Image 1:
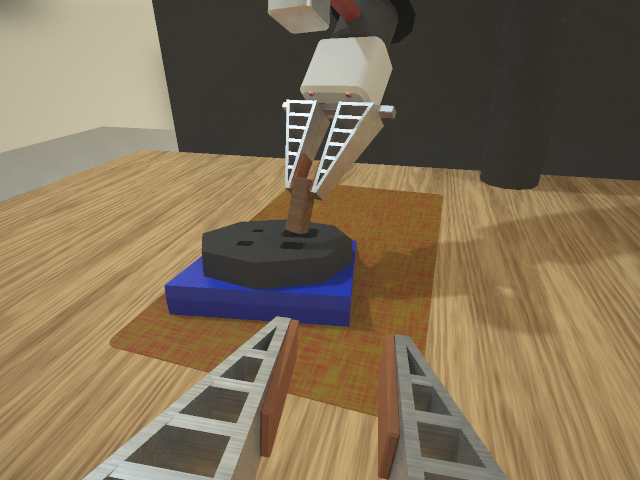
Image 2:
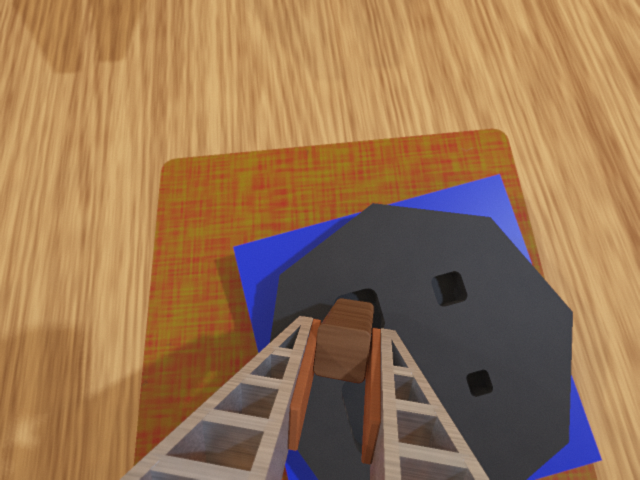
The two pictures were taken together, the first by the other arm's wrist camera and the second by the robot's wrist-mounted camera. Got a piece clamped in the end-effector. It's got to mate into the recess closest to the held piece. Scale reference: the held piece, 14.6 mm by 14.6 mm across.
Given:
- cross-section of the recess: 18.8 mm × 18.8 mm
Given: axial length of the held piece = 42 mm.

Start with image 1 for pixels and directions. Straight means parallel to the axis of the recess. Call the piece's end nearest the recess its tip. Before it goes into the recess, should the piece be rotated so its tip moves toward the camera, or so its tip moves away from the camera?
It should be rotated so its tip moves away from the camera.

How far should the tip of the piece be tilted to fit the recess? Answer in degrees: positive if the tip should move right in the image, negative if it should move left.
+11°

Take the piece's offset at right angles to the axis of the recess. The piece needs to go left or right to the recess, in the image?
Left
